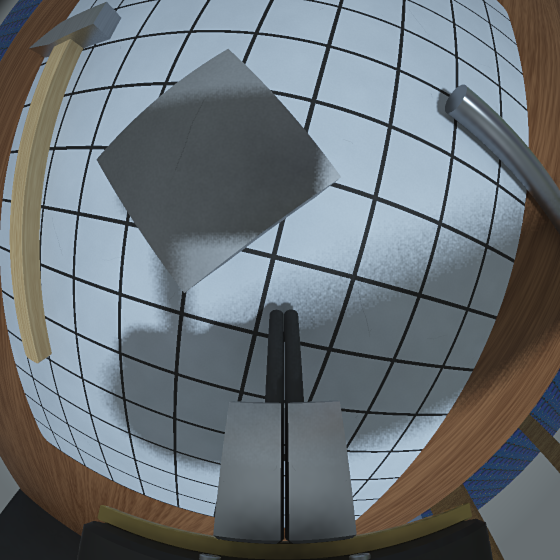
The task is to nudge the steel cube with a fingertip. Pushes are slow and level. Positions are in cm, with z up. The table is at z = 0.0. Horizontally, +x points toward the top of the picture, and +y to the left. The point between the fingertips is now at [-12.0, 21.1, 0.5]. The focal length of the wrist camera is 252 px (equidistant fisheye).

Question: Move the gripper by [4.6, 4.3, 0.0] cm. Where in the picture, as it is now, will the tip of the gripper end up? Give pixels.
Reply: [193, 227]

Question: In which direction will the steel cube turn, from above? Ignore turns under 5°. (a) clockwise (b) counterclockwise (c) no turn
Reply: a
